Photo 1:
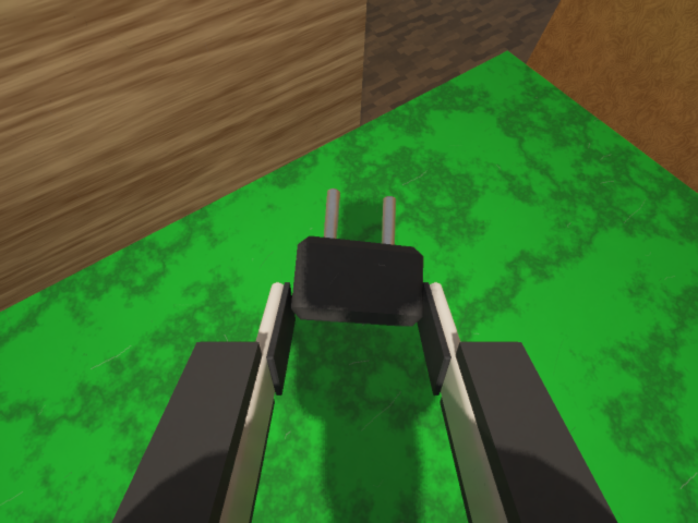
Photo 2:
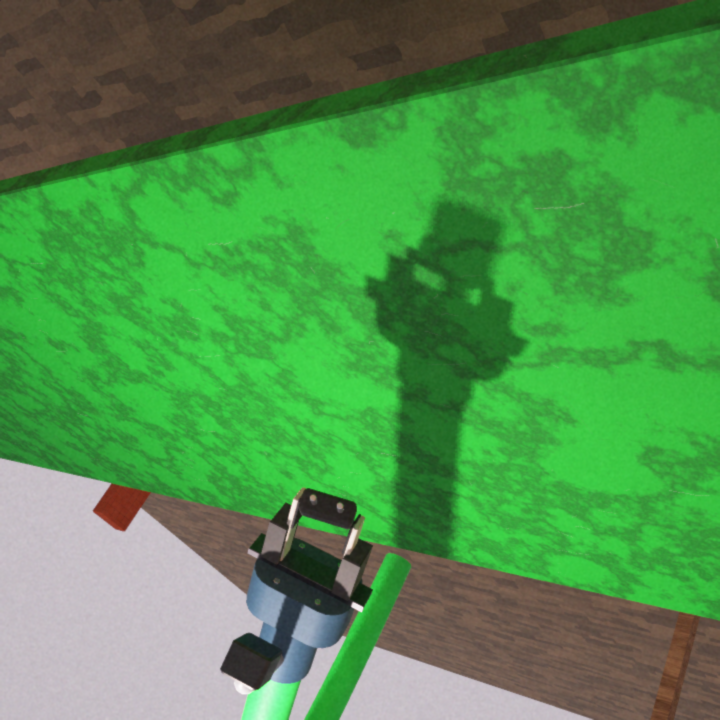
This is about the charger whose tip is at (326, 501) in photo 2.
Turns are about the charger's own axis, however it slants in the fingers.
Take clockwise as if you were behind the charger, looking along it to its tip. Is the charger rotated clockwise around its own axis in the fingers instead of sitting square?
Yes
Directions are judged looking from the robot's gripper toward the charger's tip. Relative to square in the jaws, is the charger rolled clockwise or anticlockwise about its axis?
Clockwise
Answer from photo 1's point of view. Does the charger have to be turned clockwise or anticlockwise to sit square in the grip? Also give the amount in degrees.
9° anticlockwise
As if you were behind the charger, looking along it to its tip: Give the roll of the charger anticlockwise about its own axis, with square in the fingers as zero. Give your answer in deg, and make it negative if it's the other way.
-9
